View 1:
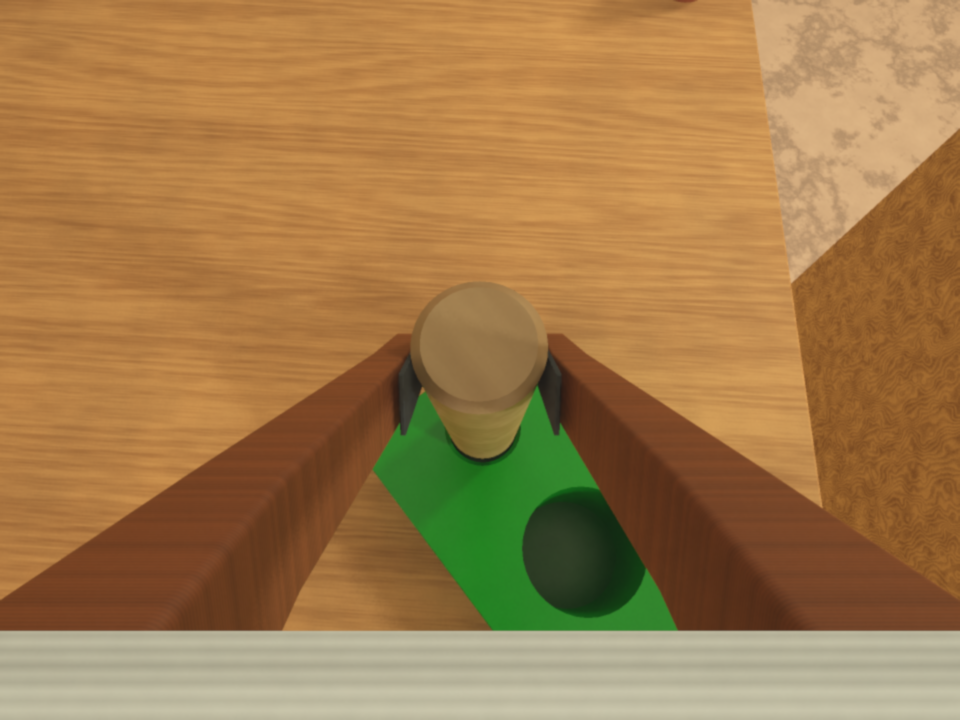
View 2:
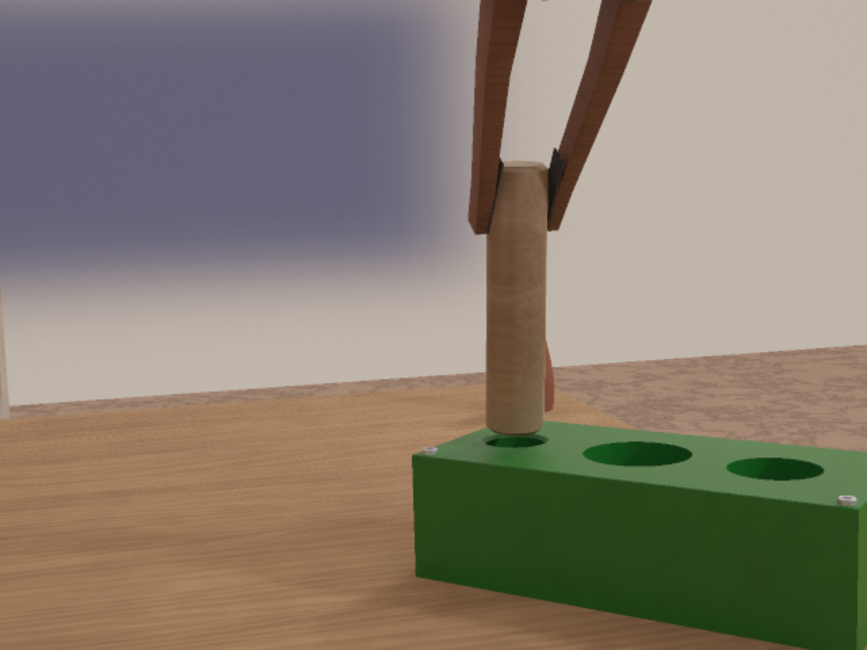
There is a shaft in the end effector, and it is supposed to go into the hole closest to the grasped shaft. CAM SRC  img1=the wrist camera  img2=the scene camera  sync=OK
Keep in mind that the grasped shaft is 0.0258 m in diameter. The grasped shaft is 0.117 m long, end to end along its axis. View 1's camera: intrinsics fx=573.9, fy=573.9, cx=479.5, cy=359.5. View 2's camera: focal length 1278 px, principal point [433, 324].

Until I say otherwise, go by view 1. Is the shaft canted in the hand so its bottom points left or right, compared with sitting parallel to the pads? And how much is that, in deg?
Right, 1°
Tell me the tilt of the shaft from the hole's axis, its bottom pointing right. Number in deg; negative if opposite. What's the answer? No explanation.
1
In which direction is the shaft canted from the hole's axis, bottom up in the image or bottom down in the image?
Up
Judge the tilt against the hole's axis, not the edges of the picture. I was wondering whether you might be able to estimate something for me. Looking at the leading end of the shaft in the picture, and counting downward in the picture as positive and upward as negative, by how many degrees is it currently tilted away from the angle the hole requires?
-6°
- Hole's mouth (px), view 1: [482, 427]
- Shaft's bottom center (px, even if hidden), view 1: [482, 424]
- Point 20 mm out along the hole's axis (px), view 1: [483, 414]
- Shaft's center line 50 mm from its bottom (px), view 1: [481, 402]
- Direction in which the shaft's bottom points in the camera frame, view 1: [0.01, 0.24, 0.97]
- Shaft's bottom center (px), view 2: [514, 428]
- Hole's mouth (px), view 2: [515, 440]
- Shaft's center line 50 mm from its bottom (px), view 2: [515, 318]
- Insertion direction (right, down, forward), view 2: [0.03, 0.99, 0.13]
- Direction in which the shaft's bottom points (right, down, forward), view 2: [0.00, 0.97, 0.24]
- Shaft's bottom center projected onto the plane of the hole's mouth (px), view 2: [515, 440]
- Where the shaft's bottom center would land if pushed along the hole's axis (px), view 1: [482, 427]
